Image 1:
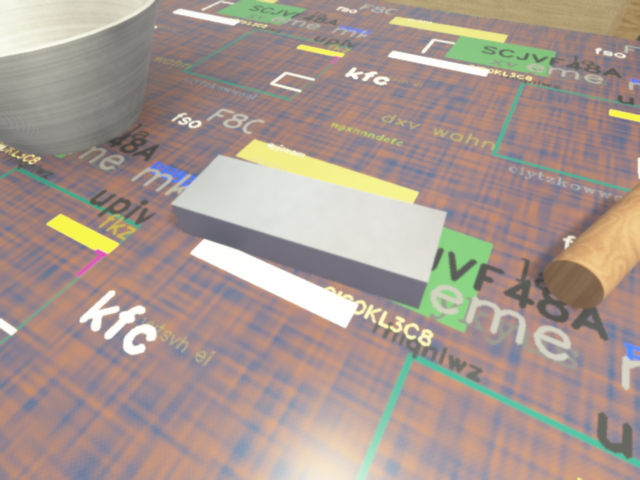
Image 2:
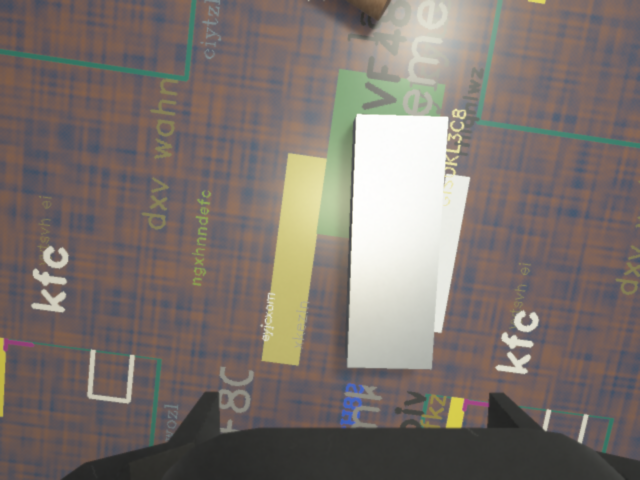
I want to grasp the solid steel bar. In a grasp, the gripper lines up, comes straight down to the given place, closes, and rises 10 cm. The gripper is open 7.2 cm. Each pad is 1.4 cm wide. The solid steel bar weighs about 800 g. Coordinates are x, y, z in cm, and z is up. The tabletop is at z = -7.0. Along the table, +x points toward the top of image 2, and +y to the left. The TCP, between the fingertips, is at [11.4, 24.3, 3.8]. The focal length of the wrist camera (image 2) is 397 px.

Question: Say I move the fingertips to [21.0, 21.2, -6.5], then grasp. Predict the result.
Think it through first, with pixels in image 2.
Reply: Open fingertips: [325, 118] and [469, 119]
Their height above the table: 0.5 cm
Way in: clear.
The fingers overlap it by 1.5 cm from their tips.
Width at the pads: 4.1 cm
Once gripped, the pads press on it head-on.
Weight: about 800 g
Center of mass: [391, 244], 6.0 cm horizontally from the middle of where it's gripped
That's more twist than the pads can resist.
Answer: It swings in the fingers, since they grip too far from its center of mass.

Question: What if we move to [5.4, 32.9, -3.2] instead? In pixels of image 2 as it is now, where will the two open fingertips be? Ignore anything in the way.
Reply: [73, 453] and [229, 454]

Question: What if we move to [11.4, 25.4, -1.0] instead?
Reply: [220, 346] and [404, 346]
